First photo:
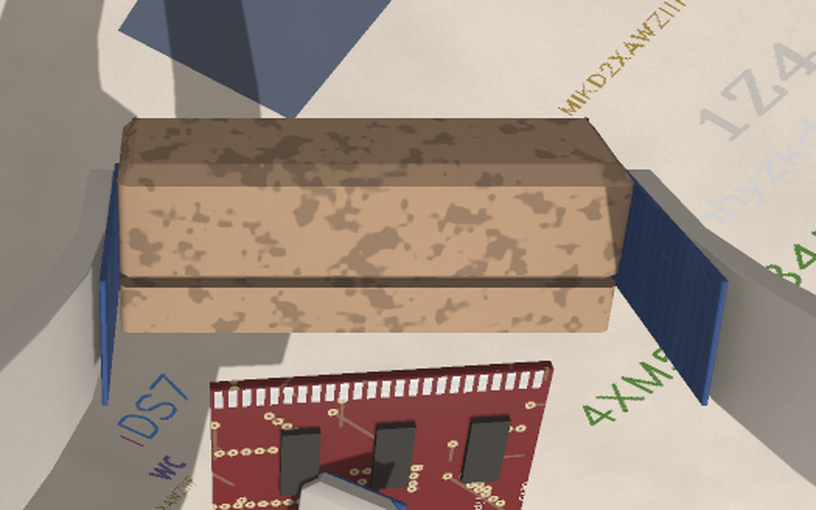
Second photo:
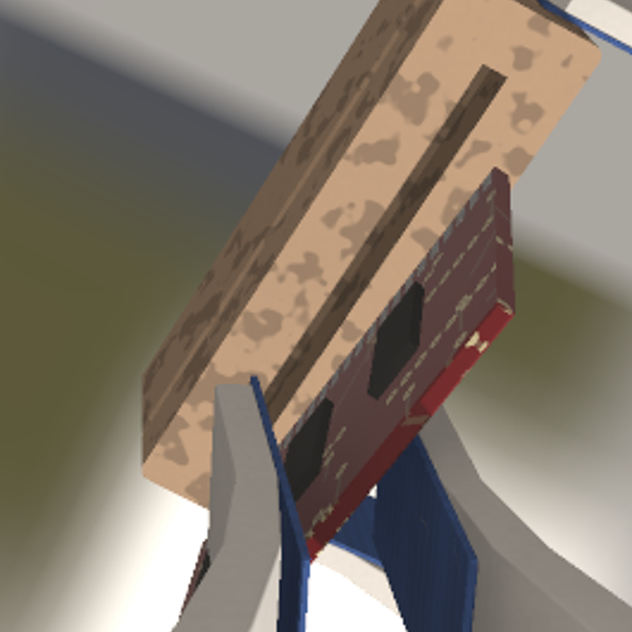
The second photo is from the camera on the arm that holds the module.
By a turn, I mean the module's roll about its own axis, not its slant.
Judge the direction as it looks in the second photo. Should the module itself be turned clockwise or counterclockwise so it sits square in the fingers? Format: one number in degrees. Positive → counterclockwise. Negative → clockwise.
31
